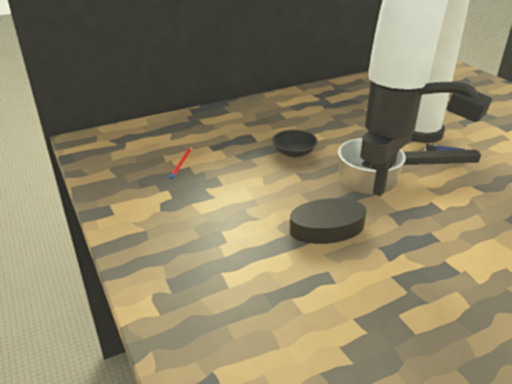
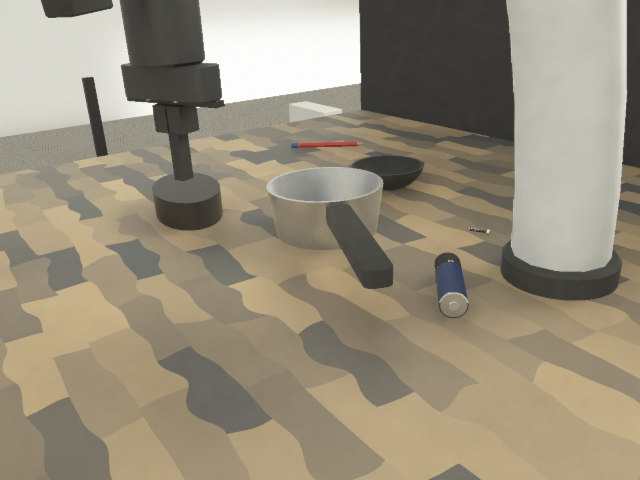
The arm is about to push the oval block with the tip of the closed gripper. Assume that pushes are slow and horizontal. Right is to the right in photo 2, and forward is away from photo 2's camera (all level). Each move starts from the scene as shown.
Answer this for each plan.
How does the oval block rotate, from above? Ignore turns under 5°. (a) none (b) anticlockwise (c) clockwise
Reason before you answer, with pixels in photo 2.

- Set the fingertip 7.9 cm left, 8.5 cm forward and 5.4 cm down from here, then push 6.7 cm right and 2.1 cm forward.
Center of mass: [187, 199]
Path: [137, 205] to [199, 196]
Looking along the push, its line passes 3.1 cm left of the center of mass.
Pushing on the left turns it clockwise.
Answer: c

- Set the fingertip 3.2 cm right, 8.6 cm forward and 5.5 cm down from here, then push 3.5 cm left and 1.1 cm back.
Center of mass: [187, 199]
Path: [235, 201] to [202, 206]
Looking along the push, its line passes 0.1 cm right of the center of mass.
That leaves almost no lever to turn it.
Answer: a
